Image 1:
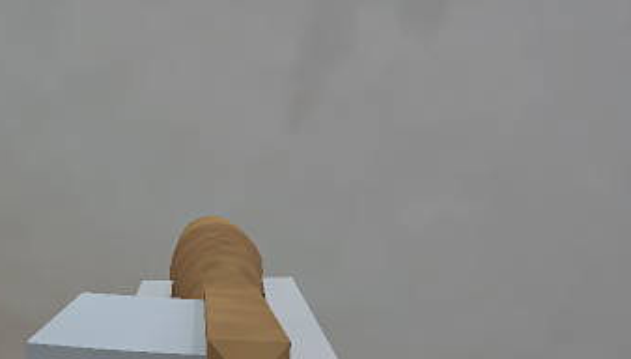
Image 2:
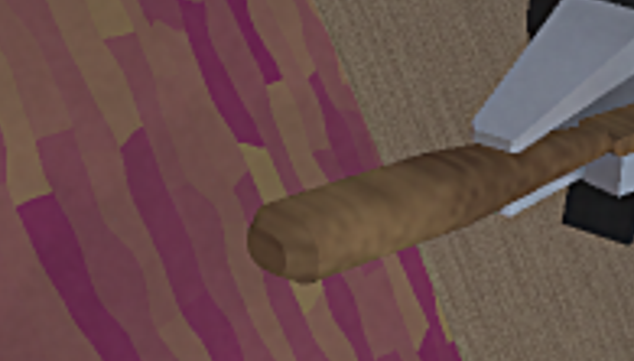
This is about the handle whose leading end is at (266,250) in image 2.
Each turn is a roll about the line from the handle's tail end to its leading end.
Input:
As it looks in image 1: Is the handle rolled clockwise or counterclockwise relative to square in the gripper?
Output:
clockwise
